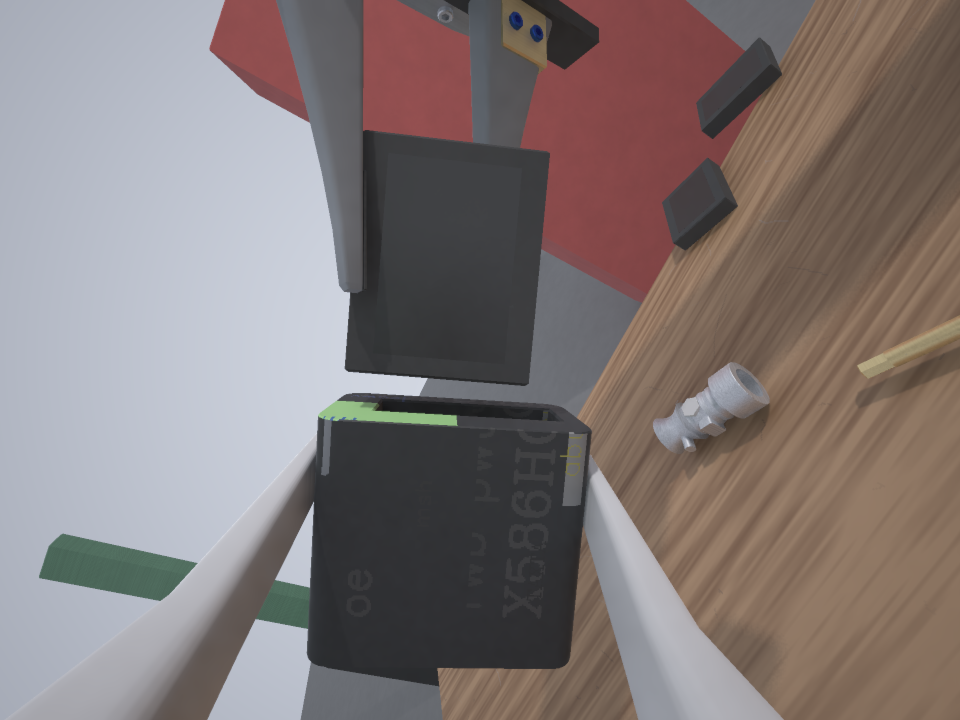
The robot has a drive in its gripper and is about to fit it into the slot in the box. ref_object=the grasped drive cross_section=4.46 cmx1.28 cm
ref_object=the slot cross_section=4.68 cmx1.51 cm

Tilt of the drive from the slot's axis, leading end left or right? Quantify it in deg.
Left, 1°
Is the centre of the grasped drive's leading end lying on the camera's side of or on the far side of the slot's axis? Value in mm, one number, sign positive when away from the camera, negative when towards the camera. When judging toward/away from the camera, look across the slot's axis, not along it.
-2.2
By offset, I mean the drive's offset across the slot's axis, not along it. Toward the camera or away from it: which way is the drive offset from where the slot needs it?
Toward
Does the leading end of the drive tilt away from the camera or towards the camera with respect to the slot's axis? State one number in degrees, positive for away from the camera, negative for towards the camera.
-2
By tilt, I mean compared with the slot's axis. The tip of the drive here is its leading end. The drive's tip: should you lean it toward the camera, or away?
away
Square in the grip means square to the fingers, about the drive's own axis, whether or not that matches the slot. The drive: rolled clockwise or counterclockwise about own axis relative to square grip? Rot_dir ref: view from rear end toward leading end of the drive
Clockwise
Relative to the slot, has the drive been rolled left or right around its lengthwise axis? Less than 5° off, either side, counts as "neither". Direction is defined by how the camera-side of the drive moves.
neither
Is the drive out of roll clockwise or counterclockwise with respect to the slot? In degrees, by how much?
Clockwise, 1°
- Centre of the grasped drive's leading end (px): [438, 376]
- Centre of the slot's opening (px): [468, 409]
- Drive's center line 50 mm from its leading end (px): [455, 179]
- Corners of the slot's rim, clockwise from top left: [383, 398], [548, 408], [562, 421], [373, 410]
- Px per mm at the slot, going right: 3.8
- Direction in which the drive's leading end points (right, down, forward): [-0.09, 1.00, 0.04]
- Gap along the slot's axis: 8.5 mm
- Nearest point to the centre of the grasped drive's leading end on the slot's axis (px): [470, 377]
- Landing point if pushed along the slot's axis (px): [436, 409]
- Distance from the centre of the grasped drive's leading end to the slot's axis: 8.7 mm
